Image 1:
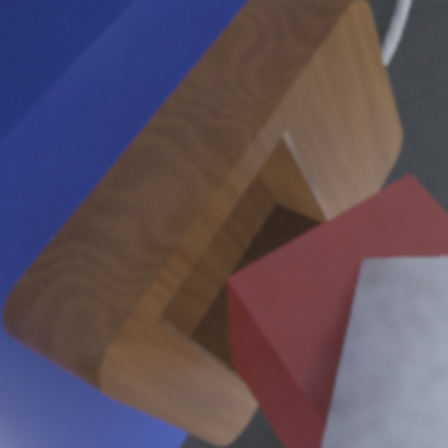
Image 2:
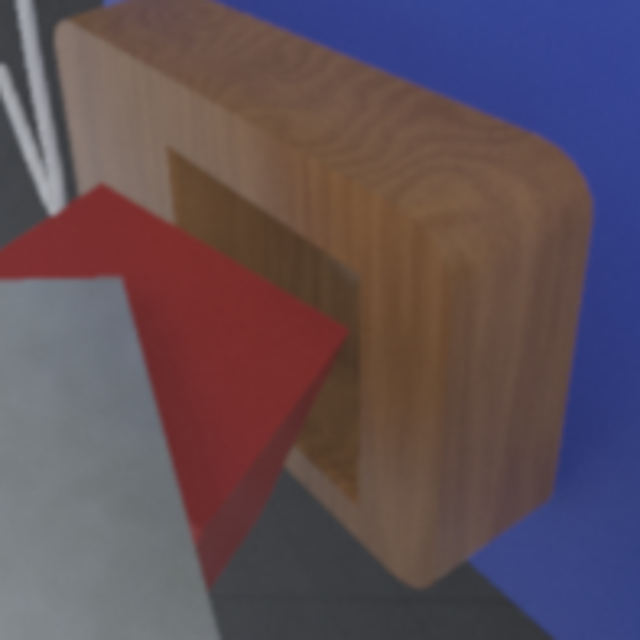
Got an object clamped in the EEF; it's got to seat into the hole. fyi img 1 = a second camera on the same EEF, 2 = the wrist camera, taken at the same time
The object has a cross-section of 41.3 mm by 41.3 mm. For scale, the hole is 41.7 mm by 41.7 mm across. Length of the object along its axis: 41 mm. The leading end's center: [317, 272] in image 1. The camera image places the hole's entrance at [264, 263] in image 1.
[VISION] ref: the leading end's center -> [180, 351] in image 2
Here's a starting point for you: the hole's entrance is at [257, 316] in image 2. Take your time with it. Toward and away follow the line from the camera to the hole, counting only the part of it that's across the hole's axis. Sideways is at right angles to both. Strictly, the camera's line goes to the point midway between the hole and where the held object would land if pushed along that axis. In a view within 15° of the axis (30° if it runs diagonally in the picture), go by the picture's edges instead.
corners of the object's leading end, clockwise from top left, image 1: [226, 278], [410, 173], [379, 267], [232, 364]
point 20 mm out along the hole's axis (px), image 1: [341, 298]
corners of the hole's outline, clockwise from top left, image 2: [169, 151], [355, 277], [354, 499], [189, 342]
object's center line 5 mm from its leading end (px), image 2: [164, 368]
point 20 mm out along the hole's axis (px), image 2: [151, 371]
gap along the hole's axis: 13.1 mm
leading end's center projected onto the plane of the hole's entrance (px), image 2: [247, 316]
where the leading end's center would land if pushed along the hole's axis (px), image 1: [267, 250]
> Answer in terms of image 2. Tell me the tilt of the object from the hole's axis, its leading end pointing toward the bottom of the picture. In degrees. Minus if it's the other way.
-12
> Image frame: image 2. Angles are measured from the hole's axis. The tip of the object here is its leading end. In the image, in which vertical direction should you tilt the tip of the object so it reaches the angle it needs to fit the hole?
Down
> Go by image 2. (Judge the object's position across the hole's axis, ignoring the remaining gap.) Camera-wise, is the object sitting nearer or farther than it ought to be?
farther
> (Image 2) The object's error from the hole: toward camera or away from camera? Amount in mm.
Away from camera, 3.0 mm.
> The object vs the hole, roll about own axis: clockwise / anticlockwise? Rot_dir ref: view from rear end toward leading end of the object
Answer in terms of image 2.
clockwise
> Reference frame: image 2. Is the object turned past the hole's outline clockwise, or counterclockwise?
clockwise
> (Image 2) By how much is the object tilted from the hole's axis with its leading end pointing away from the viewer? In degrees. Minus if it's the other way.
24
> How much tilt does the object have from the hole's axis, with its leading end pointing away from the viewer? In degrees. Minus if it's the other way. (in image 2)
24
